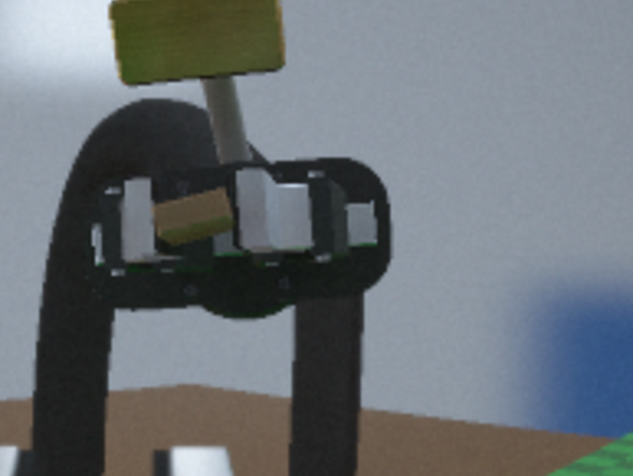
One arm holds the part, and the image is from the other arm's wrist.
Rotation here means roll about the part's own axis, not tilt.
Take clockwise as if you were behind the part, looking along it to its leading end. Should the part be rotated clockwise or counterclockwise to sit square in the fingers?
counterclockwise
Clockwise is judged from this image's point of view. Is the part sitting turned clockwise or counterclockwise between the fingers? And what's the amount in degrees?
counterclockwise, 10.1 degrees
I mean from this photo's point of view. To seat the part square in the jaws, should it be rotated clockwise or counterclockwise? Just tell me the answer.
clockwise
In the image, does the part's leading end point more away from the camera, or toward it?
toward
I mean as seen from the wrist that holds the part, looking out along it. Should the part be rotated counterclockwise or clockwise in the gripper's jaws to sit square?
counterclockwise
